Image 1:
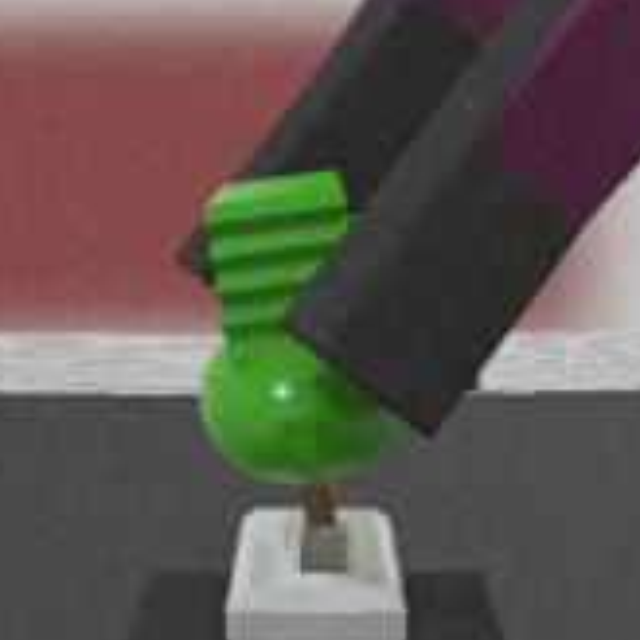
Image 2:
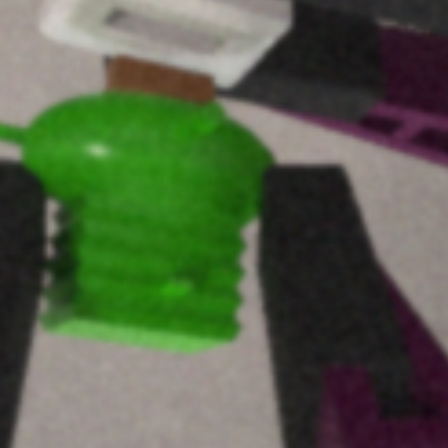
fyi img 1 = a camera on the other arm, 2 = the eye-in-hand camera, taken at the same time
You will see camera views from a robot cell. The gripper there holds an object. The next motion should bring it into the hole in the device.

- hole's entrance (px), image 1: (323, 545)
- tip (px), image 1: (321, 505)
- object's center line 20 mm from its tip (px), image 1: (294, 317)
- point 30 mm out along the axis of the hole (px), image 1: (324, 258)
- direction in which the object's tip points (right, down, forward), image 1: [0.14, 0.98, 0.17]
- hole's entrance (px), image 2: (165, 37)
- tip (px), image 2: (162, 68)
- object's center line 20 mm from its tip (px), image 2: (147, 226)
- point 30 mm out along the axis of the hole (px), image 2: (145, 263)
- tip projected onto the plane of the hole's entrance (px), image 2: (164, 38)
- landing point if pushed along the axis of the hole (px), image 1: (321, 545)
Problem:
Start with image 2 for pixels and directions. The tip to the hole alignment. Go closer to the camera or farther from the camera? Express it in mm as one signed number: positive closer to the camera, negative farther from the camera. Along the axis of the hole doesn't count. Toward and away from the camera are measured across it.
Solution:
0.2
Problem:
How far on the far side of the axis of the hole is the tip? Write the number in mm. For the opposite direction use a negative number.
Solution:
0.2
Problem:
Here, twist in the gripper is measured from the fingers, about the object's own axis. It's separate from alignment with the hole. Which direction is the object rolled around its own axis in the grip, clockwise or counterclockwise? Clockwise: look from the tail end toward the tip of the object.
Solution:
clockwise
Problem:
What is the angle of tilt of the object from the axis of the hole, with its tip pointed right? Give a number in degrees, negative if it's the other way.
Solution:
0
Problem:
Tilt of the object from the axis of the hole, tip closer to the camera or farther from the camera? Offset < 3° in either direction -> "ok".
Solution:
closer
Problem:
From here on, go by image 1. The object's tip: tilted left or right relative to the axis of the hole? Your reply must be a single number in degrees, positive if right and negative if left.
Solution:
8
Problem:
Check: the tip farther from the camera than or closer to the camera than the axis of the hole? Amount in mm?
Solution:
0.0 mm
